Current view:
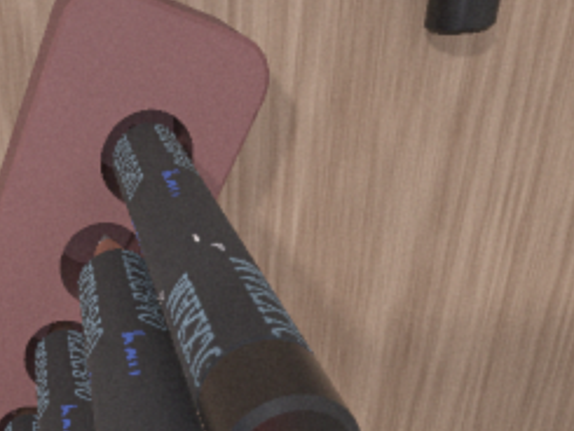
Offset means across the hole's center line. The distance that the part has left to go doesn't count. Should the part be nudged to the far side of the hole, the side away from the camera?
Yes
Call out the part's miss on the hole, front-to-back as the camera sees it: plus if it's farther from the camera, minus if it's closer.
-8 mm
